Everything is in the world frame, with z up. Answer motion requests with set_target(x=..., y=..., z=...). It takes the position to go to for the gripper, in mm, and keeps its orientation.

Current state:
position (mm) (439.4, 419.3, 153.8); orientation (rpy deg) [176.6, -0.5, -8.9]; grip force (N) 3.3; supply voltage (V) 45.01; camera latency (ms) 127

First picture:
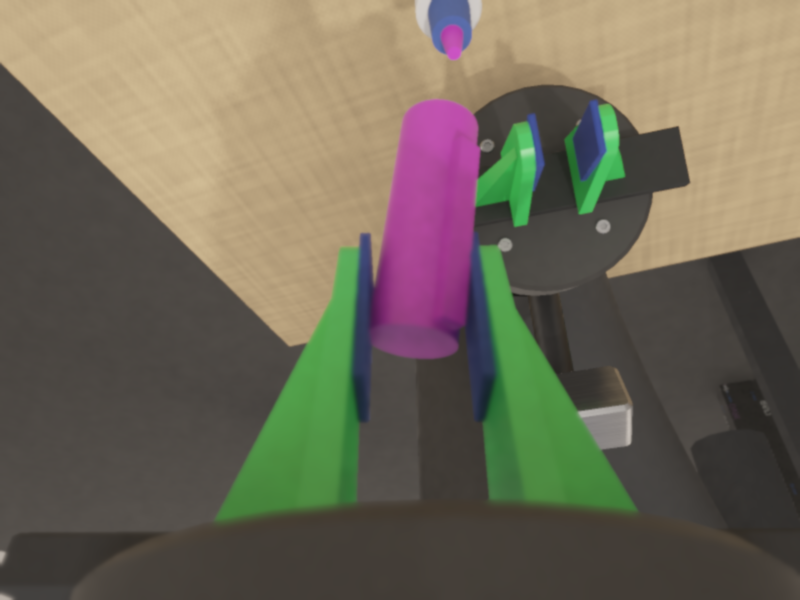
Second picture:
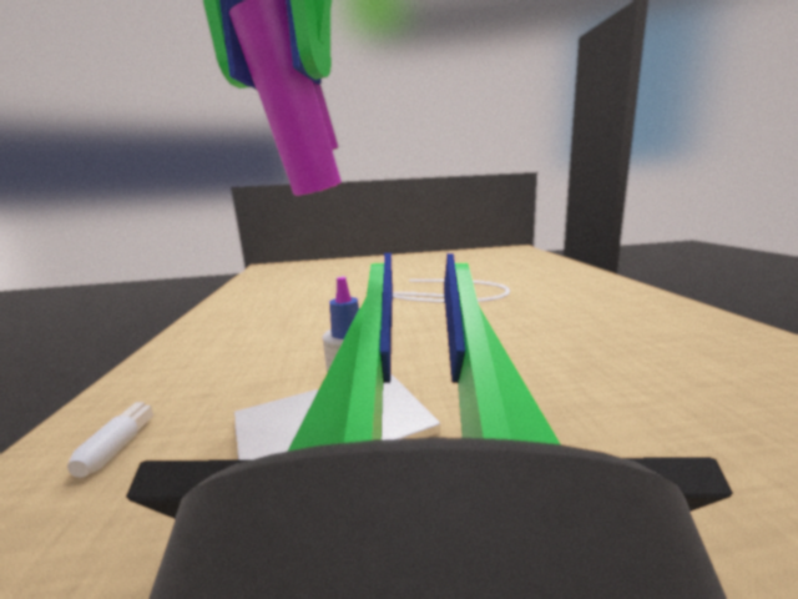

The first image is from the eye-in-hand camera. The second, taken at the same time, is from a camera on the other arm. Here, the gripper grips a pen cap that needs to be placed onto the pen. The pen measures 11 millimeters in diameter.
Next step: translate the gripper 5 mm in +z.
set_target(x=439.4, y=419.3, z=158.8)
